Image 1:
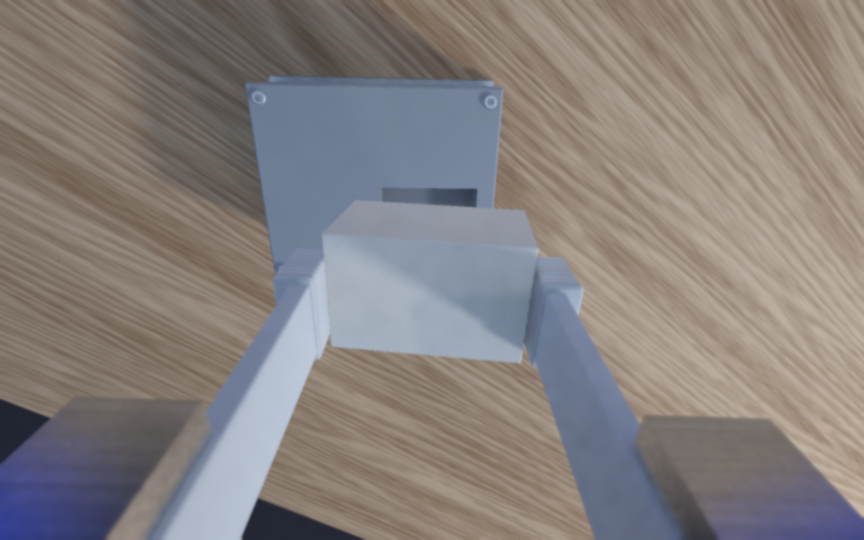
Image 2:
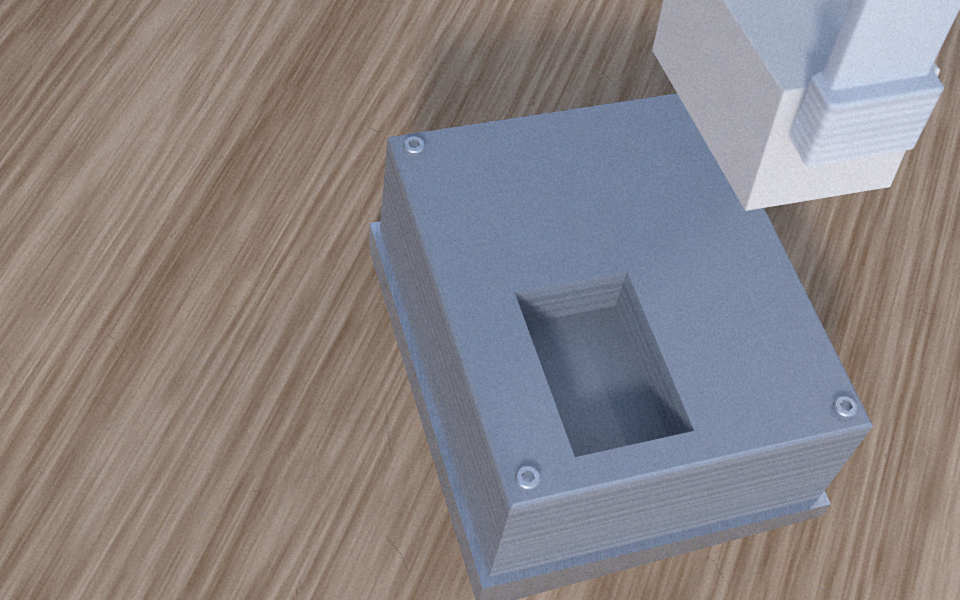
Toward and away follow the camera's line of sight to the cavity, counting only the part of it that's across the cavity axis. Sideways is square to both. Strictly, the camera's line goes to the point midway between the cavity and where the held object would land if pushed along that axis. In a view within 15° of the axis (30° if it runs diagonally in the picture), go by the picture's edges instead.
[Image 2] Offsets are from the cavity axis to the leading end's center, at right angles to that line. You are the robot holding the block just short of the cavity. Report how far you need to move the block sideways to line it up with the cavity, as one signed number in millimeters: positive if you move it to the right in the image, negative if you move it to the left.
-12.8 mm
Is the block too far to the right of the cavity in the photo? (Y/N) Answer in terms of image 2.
Y
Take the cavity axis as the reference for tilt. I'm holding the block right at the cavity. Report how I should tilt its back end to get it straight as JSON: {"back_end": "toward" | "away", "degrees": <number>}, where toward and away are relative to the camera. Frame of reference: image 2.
{"back_end": "toward", "degrees": 6}
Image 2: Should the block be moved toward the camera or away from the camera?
toward the camera
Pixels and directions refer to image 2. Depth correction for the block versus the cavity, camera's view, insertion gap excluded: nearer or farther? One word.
nearer
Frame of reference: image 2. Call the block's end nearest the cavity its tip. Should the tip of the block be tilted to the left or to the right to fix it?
The tip should be tilted to the left.
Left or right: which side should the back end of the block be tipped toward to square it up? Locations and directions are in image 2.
Right
